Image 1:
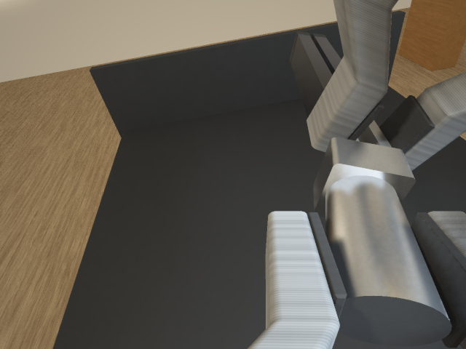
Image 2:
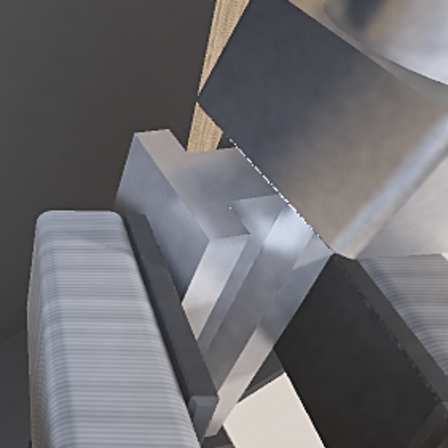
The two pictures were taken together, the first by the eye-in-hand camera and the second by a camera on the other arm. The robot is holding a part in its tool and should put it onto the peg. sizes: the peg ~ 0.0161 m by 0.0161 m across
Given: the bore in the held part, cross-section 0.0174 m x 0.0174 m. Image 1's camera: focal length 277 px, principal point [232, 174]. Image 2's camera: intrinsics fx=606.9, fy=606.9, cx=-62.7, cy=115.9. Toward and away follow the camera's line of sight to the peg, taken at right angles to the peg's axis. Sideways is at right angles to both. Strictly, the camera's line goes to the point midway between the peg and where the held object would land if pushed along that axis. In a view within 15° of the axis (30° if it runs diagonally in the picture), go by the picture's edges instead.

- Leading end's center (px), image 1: [354, 169]
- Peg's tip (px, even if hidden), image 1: [367, 174]
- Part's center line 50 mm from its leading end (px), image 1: [383, 317]
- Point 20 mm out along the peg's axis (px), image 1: [388, 217]
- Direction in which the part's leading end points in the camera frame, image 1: [0.21, -0.63, 0.75]
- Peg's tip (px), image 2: [237, 172]
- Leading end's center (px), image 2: [344, 166]
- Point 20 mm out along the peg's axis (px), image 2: [312, 3]
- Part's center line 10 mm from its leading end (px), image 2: [407, 84]
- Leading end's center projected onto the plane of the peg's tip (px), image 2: [329, 191]
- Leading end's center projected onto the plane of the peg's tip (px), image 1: [351, 163]
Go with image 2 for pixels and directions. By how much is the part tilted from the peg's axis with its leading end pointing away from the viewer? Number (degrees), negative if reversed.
-7
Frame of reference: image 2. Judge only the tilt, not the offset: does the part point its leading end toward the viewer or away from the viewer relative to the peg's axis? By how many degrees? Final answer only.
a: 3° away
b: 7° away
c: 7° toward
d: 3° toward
c
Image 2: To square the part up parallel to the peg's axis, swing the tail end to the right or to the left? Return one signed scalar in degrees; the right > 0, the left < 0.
-6
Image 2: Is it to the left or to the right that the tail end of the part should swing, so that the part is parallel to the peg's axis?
Left
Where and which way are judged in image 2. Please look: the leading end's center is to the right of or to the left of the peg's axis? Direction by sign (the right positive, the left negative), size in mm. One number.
+8.3
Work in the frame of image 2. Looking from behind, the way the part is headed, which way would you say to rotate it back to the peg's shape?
Clockwise.
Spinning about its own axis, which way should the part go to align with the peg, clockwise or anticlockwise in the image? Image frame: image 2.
It should go clockwise.
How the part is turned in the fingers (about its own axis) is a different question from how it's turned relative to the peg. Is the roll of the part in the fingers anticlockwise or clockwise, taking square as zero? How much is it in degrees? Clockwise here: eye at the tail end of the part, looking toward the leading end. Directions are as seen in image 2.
Clockwise, 6°
